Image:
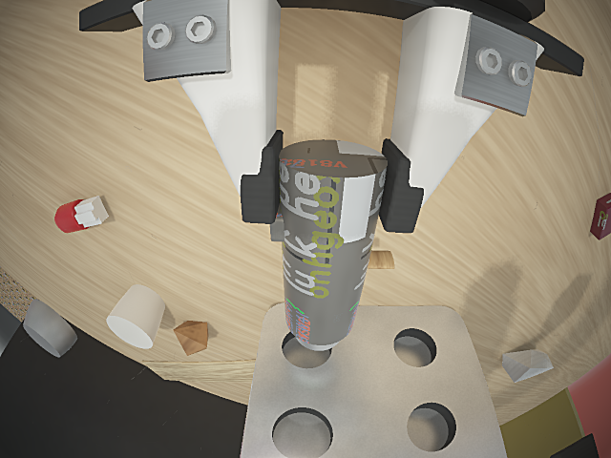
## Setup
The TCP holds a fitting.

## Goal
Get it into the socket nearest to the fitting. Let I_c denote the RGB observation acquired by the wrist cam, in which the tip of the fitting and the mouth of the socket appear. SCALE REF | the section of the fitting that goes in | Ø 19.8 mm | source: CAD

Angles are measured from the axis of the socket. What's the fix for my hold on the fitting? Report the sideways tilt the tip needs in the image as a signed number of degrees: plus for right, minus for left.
-2°
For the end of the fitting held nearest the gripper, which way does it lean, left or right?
left
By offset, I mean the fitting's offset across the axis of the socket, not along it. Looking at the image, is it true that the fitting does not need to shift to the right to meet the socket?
Yes
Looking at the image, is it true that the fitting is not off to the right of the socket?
No
